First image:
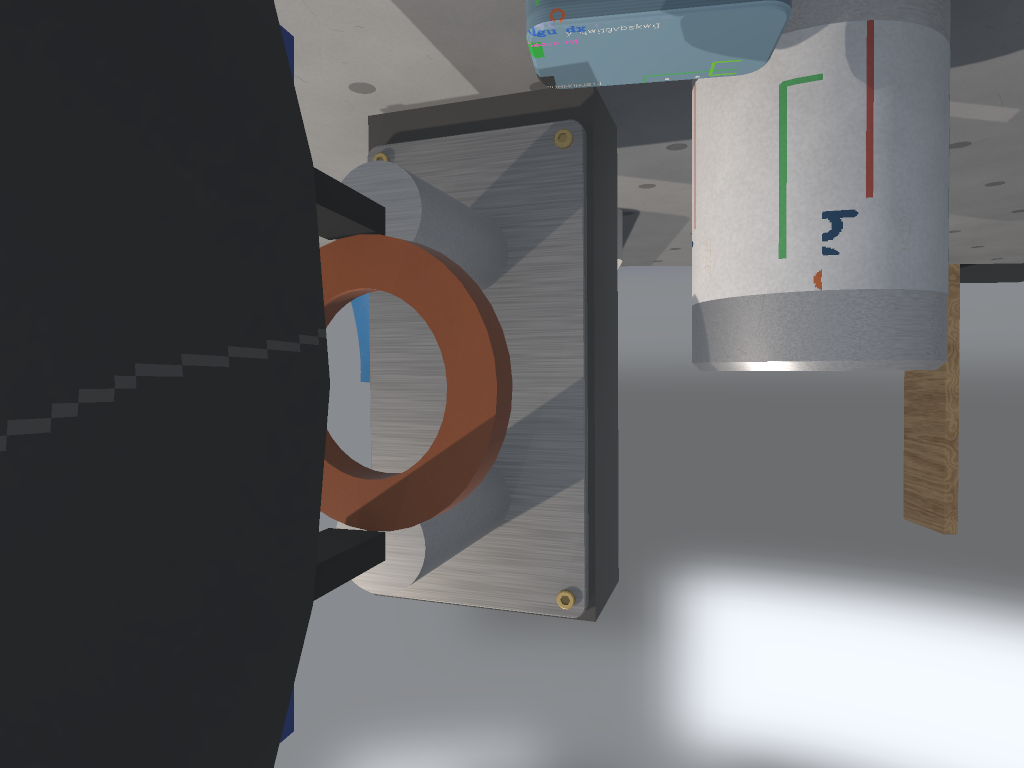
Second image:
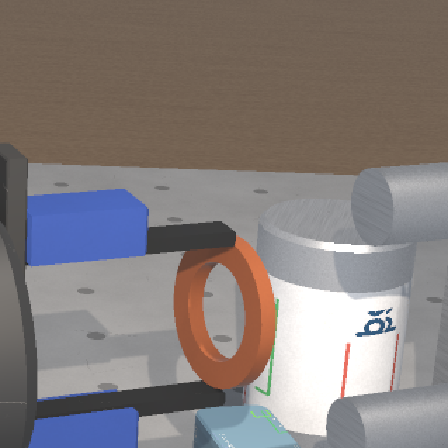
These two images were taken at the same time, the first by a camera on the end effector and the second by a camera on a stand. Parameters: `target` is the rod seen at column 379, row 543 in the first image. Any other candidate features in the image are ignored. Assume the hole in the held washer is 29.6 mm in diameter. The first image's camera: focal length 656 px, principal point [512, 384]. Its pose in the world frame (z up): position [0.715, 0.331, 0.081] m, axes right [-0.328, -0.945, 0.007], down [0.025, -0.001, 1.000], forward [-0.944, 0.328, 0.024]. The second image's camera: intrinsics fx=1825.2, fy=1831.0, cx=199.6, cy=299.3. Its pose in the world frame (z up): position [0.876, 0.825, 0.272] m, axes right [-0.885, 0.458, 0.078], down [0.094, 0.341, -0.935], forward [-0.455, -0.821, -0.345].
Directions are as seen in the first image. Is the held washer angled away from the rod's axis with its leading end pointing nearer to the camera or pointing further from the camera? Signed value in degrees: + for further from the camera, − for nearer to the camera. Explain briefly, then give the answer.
If it were straight, the held washer would be seen about 30° from end-on
It's seen about 36° from end-on
Its rear end leans 36 - 30 = 6° further from the camera, so its leading end points nearer to the camera
So: -6
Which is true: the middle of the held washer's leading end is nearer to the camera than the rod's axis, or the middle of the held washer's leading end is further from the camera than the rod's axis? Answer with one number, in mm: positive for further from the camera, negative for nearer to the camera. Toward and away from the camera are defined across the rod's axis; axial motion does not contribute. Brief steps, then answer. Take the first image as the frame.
The first image: leading end at [385, 382], rod at [379, 543]
The second image: leading end at [230, 310], rod at [371, 207]
Let g be the gap along the axis, d the offset away from the first image's camera, and s the offset downward in the first image
s ≈ -28.3 mm
In the first image it looks -11.1 mm out along the axis: 0.56 g + 0.82 d + 0.14 s = -11.1
In the second image it looks 43.9 mm out along the axis: 0.84 g - 0.54 d - 0.03 s = 43.9
Solving: g = 31.7 mm, d = -30.4 mm
So: -30.4
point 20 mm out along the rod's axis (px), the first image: [324, 570]
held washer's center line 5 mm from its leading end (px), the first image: [365, 384]
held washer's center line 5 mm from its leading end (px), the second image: [217, 311]
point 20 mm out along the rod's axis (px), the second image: [312, 212]
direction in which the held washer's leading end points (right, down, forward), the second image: [0.83, -0.09, 0.55]
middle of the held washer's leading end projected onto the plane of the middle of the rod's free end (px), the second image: [322, 300]
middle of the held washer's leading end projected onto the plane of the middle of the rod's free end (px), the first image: [463, 379]
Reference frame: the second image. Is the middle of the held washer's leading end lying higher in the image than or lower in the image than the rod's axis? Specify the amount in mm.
lower, 25.9 mm
